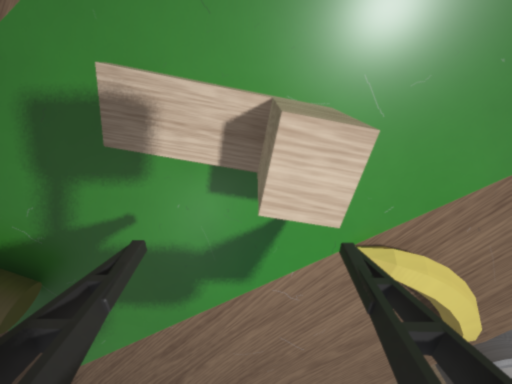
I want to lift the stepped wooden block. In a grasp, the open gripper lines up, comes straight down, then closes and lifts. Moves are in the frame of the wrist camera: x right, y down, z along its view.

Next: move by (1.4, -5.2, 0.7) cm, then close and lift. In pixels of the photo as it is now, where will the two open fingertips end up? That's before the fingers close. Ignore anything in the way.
(180, 142) and (361, 145)

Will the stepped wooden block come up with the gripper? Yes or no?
Yes
